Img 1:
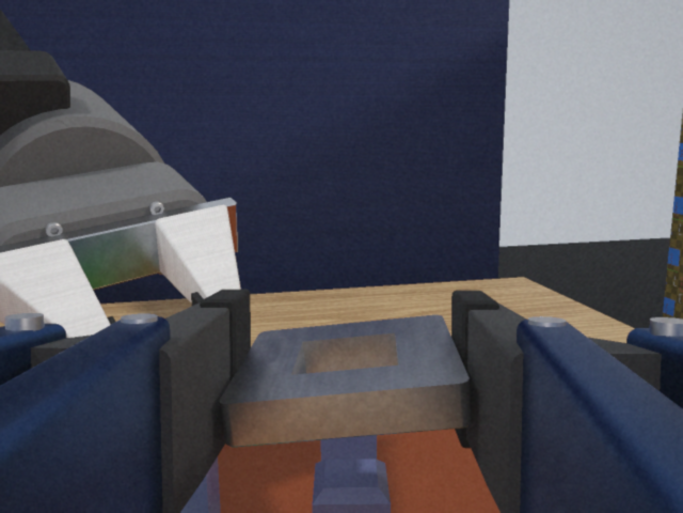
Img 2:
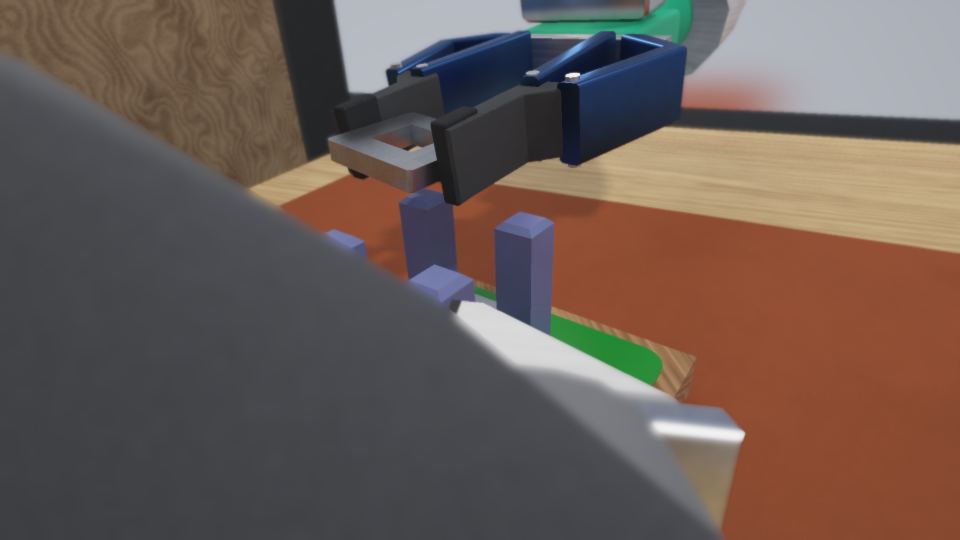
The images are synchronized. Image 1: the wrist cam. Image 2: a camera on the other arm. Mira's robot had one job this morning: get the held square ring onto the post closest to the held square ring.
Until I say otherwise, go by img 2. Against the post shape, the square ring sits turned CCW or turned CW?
CW
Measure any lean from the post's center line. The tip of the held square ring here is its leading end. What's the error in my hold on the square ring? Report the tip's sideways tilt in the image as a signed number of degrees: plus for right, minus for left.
-3°
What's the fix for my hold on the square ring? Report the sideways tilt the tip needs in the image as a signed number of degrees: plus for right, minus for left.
3°
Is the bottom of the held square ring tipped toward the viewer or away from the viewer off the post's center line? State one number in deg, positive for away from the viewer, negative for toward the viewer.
5
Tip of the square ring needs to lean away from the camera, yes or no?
No
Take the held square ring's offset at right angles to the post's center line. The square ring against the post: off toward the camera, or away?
toward the camera
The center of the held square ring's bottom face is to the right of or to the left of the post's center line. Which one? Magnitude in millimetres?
3.0 mm left
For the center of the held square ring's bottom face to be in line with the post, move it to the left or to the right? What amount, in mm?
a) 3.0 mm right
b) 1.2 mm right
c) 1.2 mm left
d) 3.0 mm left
a
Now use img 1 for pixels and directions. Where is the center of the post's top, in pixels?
(350, 472)
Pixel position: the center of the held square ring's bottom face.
(351, 390)
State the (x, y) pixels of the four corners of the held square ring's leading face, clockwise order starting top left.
(264, 363), (444, 347), (474, 427), (223, 449)
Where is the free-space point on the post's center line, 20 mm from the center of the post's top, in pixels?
(349, 370)
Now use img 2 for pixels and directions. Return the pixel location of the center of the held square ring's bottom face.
(412, 158)
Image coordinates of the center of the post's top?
(425, 195)
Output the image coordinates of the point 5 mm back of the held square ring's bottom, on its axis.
(411, 144)
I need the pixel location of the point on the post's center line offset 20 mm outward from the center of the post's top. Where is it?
(419, 139)
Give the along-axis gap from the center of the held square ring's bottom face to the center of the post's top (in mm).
14.4
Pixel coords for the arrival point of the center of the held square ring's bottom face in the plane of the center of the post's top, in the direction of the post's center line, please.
(416, 198)
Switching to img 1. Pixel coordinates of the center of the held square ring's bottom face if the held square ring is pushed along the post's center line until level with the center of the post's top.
(351, 461)
